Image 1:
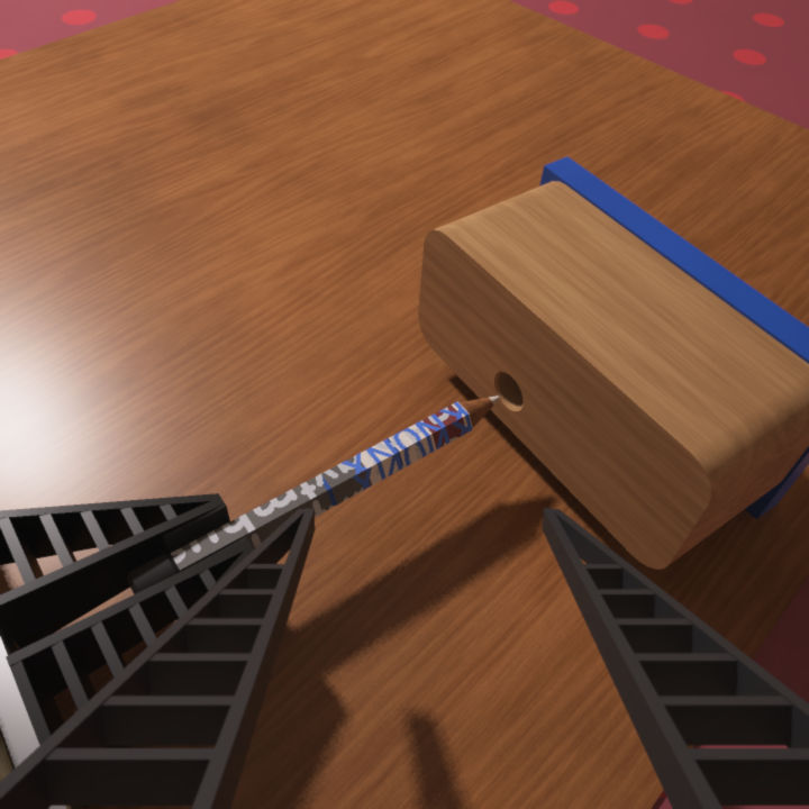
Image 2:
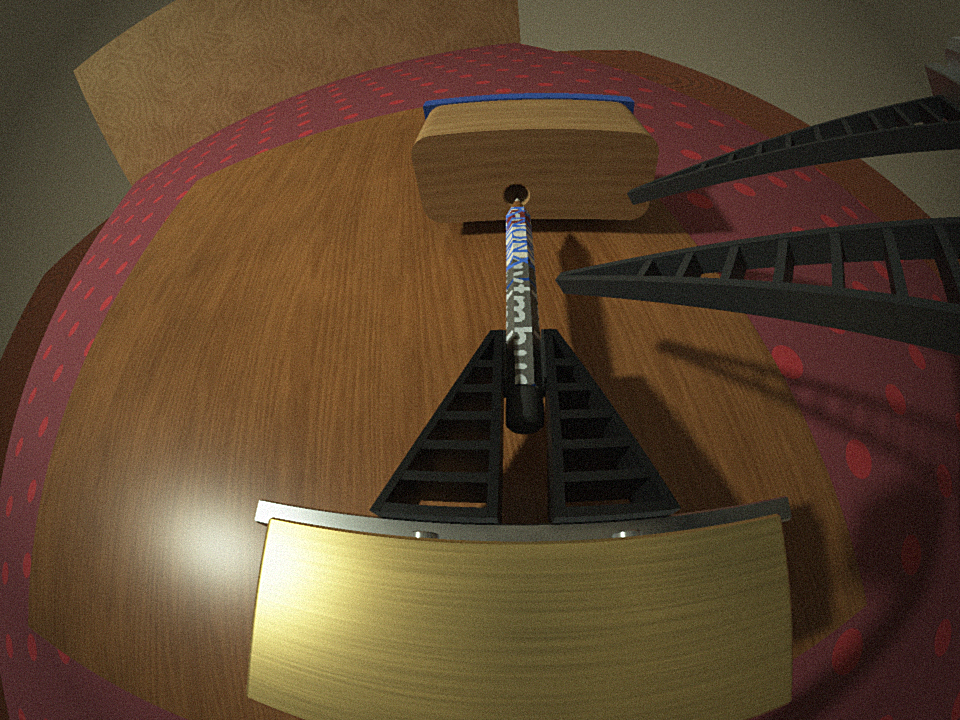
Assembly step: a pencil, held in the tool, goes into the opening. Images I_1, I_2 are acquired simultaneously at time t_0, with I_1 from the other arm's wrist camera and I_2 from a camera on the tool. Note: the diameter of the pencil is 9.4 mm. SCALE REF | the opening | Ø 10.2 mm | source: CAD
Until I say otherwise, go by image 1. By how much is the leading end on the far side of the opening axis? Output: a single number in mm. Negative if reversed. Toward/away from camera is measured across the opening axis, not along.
-0.3
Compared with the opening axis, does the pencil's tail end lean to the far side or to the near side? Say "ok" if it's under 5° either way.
ok
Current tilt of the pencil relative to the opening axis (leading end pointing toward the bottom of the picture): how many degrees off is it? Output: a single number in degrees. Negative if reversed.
0
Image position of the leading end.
(498, 397)
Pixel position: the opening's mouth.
(508, 391)
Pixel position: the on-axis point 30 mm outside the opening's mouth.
(416, 441)
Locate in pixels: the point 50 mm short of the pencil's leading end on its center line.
(335, 485)
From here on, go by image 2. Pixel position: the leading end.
(517, 199)
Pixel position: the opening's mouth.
(516, 195)
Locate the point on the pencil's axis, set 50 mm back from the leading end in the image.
(521, 282)
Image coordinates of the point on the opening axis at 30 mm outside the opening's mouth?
(518, 237)
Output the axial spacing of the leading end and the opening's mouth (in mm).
3.6 mm
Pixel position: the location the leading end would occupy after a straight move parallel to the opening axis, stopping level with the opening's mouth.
(517, 195)
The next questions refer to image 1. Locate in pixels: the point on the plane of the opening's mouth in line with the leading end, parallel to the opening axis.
(509, 391)
